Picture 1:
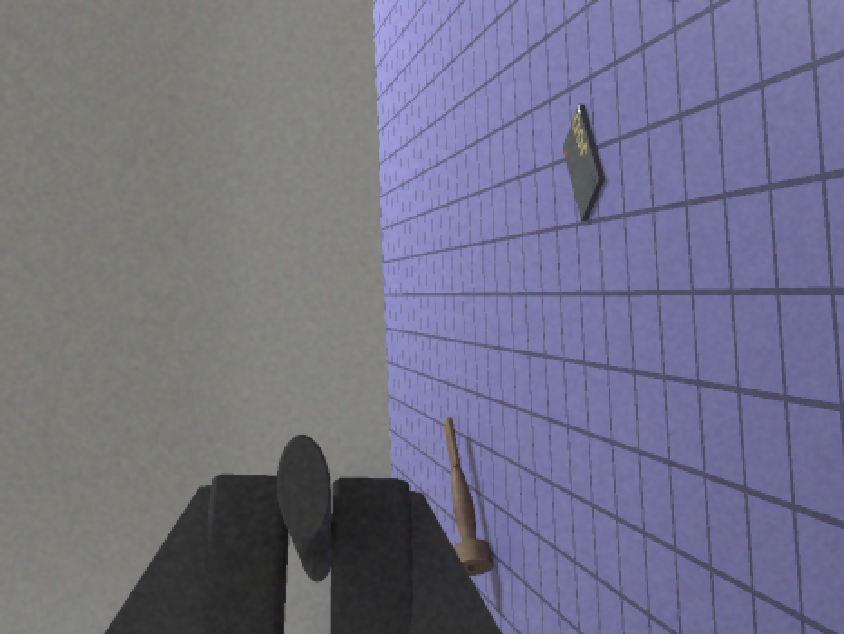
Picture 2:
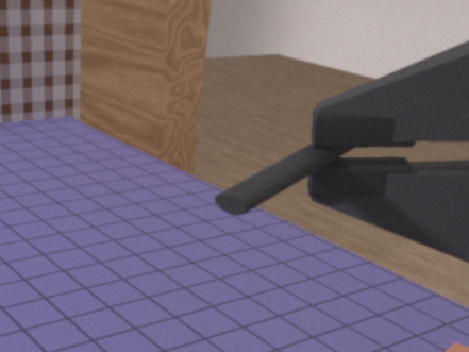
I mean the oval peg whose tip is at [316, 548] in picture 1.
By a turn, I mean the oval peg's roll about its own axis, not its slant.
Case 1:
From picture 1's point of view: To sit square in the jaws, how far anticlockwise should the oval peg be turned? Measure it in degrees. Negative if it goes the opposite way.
-4
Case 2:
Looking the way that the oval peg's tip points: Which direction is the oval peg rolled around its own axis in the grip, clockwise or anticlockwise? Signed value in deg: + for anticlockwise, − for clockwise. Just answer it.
4
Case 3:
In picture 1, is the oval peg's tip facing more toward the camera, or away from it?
away
